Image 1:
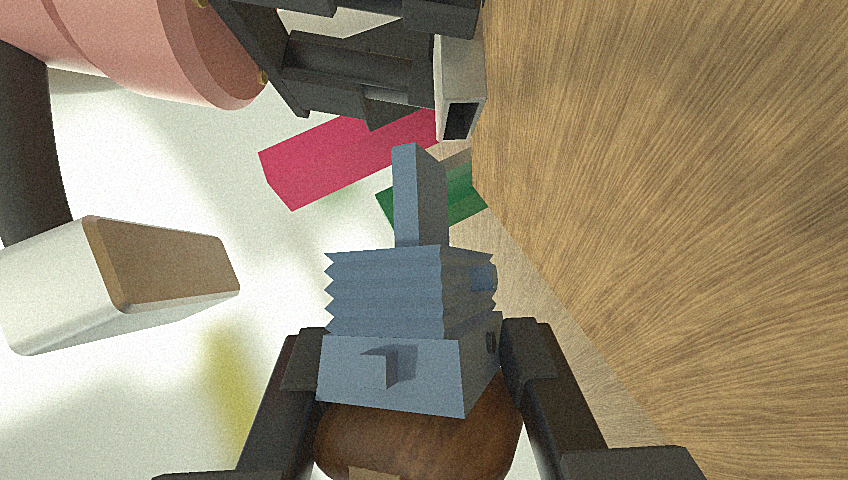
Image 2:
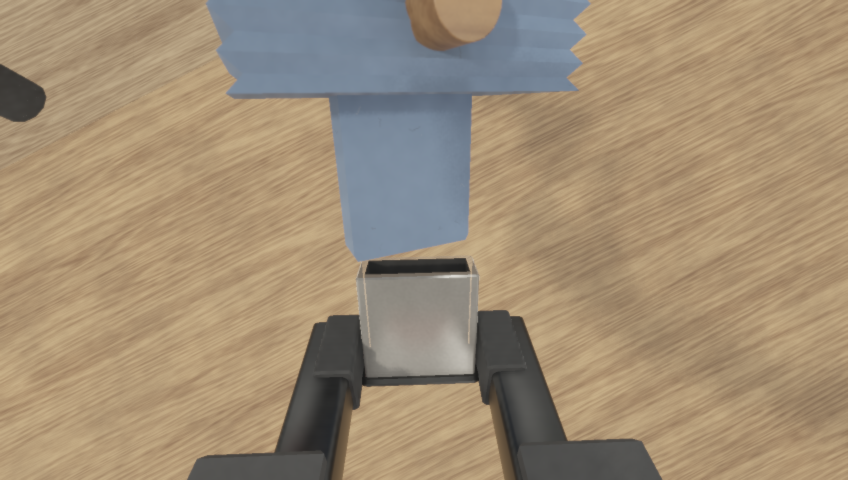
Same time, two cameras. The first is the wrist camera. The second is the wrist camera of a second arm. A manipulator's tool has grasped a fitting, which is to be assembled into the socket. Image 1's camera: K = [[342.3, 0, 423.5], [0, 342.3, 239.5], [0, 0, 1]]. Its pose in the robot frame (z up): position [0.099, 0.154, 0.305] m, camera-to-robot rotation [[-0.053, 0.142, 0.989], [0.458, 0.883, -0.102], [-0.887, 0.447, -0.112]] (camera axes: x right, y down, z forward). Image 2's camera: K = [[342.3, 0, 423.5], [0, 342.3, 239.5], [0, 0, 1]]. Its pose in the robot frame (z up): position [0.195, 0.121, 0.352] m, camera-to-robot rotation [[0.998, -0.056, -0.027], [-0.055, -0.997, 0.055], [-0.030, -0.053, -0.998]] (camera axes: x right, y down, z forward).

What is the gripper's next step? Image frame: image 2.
Twist the fitting 24° clockwise, as seen from its rear end. Move the fitting 1.7 mm right and 11.2 mm to the far side. Then push it straight in.
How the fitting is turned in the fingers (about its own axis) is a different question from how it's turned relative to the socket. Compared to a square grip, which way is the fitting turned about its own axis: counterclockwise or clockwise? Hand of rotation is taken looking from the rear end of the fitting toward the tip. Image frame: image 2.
counterclockwise
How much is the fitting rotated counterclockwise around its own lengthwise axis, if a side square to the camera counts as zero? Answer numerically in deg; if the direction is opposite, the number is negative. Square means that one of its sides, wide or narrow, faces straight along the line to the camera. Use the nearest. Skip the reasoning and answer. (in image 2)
22
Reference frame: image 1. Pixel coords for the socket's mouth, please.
[458, 123]
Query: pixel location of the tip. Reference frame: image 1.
[421, 157]
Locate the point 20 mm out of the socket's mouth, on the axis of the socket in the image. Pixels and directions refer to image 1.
[462, 192]
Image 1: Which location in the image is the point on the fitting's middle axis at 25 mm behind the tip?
[425, 246]
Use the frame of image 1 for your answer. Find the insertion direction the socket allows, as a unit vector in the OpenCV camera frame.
[-0.04, -0.99, 0.09]
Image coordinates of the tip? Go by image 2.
[408, 244]
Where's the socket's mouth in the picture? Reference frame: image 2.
[417, 265]
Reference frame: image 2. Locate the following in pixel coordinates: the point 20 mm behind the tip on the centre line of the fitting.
[404, 138]
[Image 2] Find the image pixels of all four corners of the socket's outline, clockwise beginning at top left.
[368, 260], [465, 257], [470, 271], [364, 274]
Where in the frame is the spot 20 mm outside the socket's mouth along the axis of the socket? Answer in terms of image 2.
[415, 182]
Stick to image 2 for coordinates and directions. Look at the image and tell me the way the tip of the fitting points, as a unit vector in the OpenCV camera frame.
[0.02, 0.93, 0.37]
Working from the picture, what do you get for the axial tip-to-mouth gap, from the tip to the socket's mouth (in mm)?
10.1 mm
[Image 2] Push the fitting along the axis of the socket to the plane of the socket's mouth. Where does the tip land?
[410, 290]
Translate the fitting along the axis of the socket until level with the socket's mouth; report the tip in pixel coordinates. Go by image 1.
[419, 122]
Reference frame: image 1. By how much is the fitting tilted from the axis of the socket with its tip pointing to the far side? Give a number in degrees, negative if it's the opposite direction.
0
